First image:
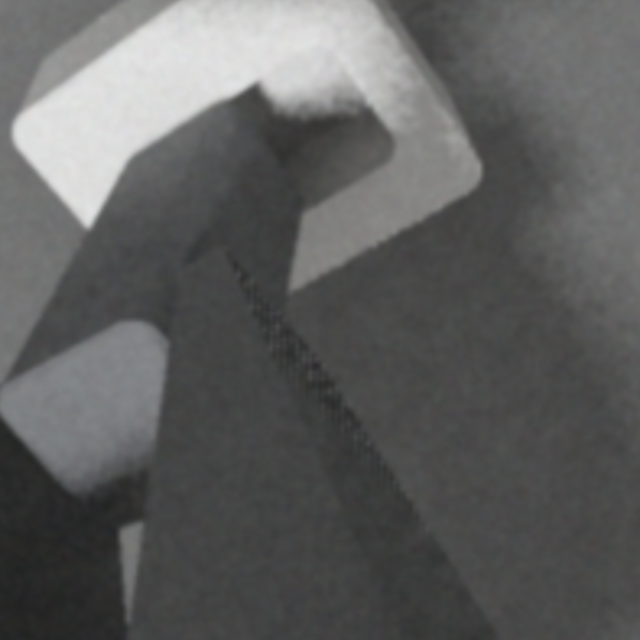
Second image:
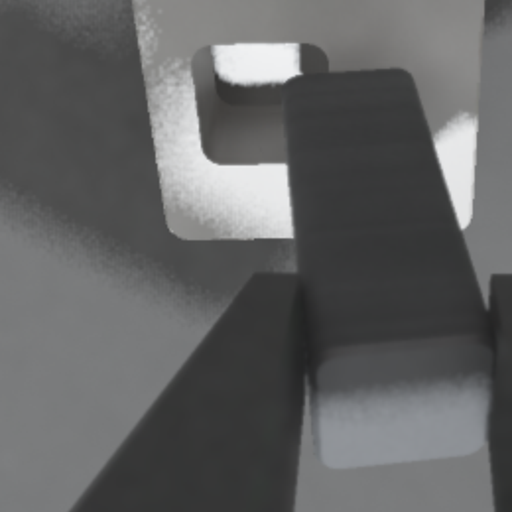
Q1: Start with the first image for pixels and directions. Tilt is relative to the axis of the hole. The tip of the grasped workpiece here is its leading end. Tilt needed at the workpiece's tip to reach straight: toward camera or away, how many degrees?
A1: Toward, 2°
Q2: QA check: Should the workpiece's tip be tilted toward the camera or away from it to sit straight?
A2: The tip should be tilted 2° toward the camera.
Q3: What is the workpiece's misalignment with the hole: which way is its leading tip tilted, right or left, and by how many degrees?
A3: Right, 8 degrees
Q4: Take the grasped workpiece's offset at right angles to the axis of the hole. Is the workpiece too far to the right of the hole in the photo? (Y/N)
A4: N
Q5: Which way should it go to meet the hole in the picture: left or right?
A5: Right
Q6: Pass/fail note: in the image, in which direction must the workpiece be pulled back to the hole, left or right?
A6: Right
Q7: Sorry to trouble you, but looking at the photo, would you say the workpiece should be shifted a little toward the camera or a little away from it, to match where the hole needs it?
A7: toward
